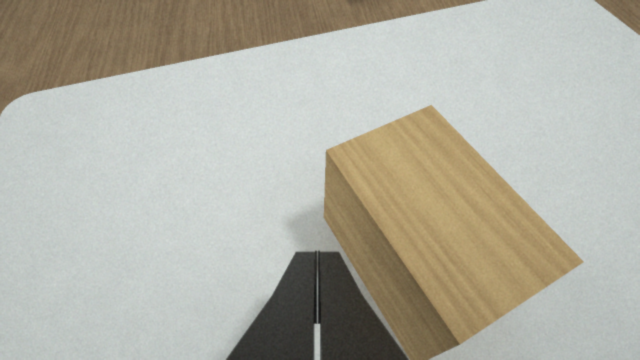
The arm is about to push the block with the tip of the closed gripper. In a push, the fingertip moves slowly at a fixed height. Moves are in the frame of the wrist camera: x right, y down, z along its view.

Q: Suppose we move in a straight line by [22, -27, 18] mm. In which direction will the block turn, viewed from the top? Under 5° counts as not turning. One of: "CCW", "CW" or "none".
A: CW

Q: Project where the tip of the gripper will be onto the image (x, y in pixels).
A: [377, 184]

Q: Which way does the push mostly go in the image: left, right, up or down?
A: up

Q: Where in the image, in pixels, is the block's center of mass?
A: [422, 234]

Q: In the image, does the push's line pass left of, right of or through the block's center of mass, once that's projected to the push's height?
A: Left of it

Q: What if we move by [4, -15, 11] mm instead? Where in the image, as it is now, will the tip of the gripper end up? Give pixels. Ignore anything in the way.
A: [327, 219]

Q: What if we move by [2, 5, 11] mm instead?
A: [321, 274]
